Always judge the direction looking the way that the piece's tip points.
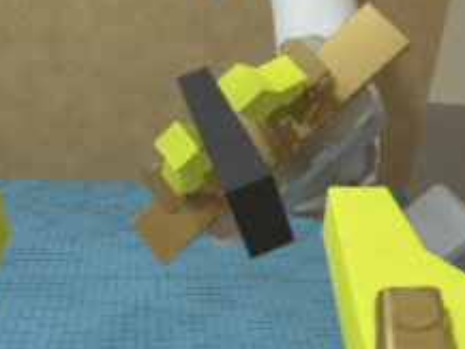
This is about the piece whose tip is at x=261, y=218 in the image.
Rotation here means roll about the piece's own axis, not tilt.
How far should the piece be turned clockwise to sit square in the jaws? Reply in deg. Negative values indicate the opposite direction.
24
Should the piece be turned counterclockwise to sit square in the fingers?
No
